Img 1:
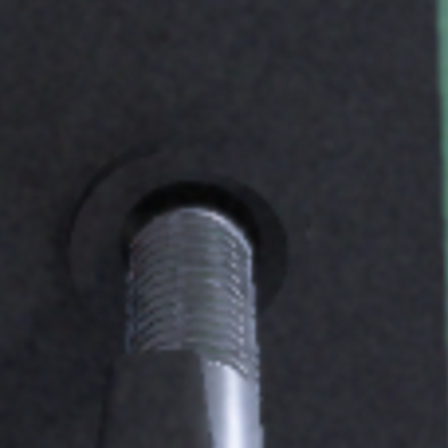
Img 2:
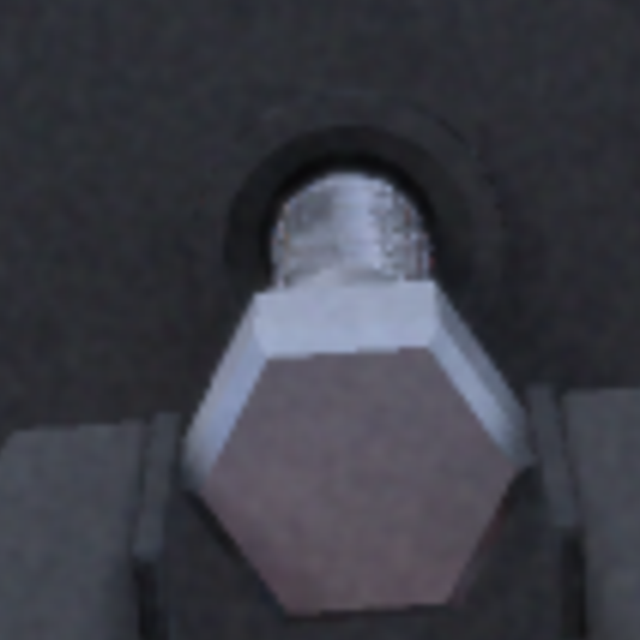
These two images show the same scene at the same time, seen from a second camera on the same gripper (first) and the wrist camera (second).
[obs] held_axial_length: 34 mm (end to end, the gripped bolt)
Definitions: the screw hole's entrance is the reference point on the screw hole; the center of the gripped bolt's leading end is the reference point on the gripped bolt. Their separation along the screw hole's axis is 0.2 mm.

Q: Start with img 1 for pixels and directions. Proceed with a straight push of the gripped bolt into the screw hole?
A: Yes. It's lined up and straight, so guide it straight in.
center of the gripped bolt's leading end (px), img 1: (189, 259)
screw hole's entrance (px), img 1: (190, 258)
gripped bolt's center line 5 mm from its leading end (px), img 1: (190, 303)
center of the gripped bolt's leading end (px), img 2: (350, 250)
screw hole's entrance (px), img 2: (349, 248)
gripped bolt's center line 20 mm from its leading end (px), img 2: (354, 371)
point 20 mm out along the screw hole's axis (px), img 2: (353, 370)
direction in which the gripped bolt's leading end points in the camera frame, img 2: [-0.02, -0.40, 0.92]
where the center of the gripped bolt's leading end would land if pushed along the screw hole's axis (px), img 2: (350, 249)
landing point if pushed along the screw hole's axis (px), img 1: (189, 258)
